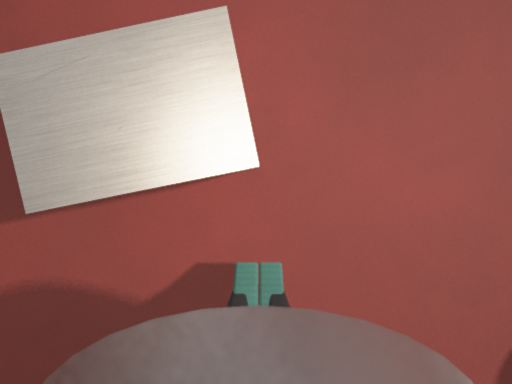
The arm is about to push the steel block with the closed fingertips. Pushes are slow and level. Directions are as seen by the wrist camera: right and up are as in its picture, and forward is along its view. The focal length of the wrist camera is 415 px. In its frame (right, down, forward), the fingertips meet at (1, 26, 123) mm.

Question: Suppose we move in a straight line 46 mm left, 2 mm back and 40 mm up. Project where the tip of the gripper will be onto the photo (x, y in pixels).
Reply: (100, 143)

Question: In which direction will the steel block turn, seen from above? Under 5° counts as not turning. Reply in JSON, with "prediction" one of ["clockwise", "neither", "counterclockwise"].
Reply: {"prediction": "clockwise"}
